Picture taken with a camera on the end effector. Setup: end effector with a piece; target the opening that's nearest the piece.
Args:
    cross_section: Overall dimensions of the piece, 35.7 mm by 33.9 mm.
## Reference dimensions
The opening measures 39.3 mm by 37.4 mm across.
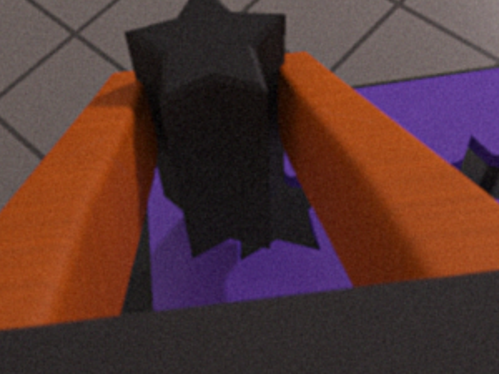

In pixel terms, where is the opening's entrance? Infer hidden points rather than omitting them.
x=271, y=205

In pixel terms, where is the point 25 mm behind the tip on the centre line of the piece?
x=221, y=164

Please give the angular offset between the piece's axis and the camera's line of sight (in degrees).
28

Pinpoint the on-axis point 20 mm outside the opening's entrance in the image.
x=267, y=173

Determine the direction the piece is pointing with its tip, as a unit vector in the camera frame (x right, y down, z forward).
[0.05, 0.58, 0.81]

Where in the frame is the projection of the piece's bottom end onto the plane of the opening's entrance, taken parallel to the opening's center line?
x=229, y=220

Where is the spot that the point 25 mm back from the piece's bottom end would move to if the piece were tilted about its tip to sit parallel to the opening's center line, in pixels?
x=216, y=166

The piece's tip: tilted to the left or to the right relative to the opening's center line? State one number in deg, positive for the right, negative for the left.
-3

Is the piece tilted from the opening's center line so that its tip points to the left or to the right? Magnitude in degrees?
3° left

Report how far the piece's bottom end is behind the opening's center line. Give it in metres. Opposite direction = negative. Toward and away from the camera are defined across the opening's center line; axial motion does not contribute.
-0.003

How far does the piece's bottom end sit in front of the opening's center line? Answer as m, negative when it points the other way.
0.003

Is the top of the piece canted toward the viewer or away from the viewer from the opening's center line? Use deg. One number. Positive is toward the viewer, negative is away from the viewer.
-1

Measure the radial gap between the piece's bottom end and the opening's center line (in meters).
0.014
